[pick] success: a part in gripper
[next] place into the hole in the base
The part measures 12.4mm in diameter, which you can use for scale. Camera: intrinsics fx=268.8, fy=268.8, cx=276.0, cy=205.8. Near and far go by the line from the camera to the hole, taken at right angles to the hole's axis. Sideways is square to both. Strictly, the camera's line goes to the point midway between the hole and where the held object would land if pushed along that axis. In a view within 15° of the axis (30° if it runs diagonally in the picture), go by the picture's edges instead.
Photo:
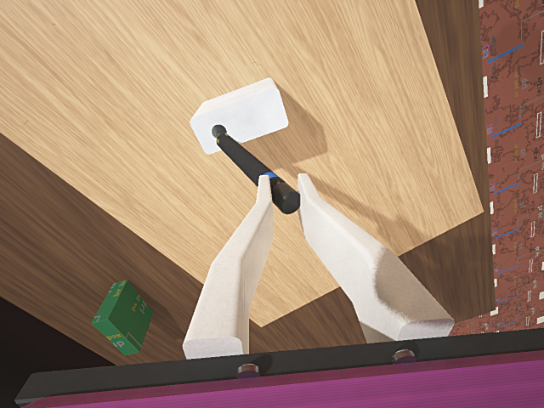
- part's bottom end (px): [217, 134]
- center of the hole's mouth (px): [219, 132]
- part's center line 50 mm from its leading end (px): [236, 152]
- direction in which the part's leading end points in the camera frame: [-0.44, -0.46, 0.77]
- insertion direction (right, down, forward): [-0.08, -0.53, 0.84]
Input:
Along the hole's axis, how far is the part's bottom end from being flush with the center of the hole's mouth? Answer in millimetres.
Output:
Unclear at this size: about 0 to 11 mm. A closer look would help.
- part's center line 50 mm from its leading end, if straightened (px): [209, 156]
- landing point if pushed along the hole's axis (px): [217, 134]
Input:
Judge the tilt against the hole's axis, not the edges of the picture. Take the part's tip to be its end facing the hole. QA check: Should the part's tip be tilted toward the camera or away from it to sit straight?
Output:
The tip should be tilted 10° toward the camera.
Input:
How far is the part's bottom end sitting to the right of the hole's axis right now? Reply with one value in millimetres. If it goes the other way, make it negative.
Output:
-1.0
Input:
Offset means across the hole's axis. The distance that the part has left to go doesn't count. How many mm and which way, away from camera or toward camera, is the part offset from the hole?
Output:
2.8 mm away from the camera.
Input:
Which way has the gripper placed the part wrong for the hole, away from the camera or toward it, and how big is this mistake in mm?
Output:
Away from the camera, 2.8 mm.
